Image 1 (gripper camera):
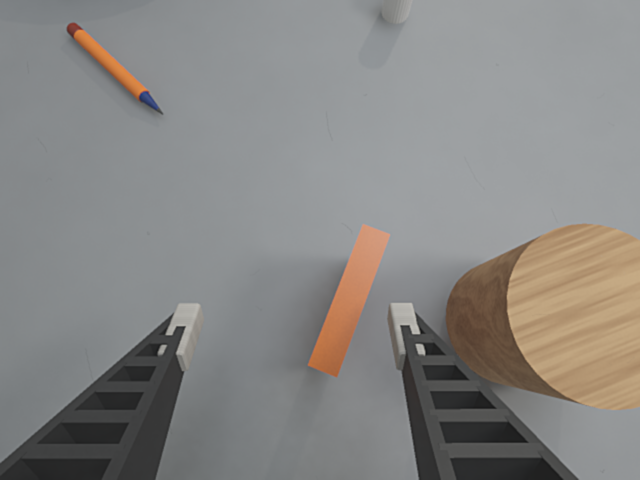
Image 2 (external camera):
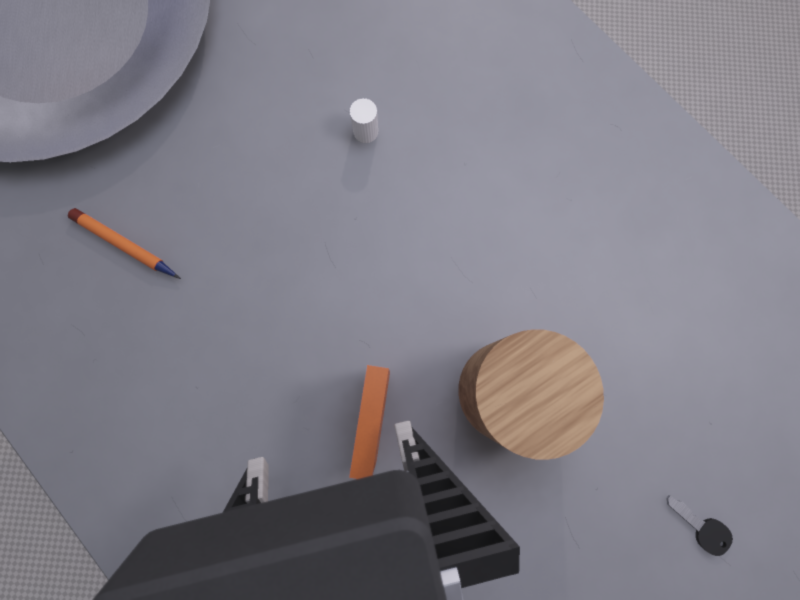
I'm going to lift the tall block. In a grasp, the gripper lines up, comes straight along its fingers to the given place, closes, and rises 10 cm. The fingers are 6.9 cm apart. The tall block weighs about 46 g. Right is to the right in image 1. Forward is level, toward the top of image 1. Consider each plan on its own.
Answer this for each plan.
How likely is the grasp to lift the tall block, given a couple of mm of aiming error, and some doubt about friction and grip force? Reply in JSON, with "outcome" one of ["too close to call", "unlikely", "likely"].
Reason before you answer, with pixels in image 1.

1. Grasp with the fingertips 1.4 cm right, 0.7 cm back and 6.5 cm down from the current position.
Open fingertips: (264, 334) and (394, 334)
Their height above the table: 1.4 cm
Way in: clear.
The fingers overlap it by 2.4 cm from their tips.
Width at the pads: 1.8 cm
Once gripped, the pads press on it head-on.
Weight: about 46 g
Center of mass: (345, 304)
The pads can hold that.
Answer: {"outcome": "likely"}

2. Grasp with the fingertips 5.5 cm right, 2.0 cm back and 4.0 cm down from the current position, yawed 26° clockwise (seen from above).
Open fingertips: (351, 327) and (490, 396)
Their height above the table: 3.9 cm
Way in: a finger hits the tall block at (316, 366).
Answer: {"outcome": "unlikely"}

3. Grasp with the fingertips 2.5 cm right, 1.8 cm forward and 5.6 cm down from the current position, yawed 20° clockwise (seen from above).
Open fingertips: (289, 262) and (414, 306)
Their height above the table: 2.4 cm
Way in: clear.
The fingers overlap it by 5.8 cm from their tips.
Width at the pads: 1.2 cm
Once gripped, the pads press on it head-on.
Weight: about 46 g
Center of mass: (345, 304)
The pads can hold that.
Answer: {"outcome": "likely"}

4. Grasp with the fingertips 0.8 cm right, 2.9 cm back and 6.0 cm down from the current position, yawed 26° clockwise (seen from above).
Open fingertips: (257, 348) and (381, 411)
Their height above the table: 1.9 cm
Way in: clear.
Between the pads: nothing. They close 0.7 cm short of it.
Answer: {"outcome": "unlikely"}

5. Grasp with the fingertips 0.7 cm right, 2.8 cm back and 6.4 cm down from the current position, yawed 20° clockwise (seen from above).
Open fingertips: (254, 351) and (380, 400)
Their height above the table: 1.6 cm
Way in: clear.
Between the pads: nothing. They close 0.6 cm short of it.
Answer: {"outcome": "unlikely"}
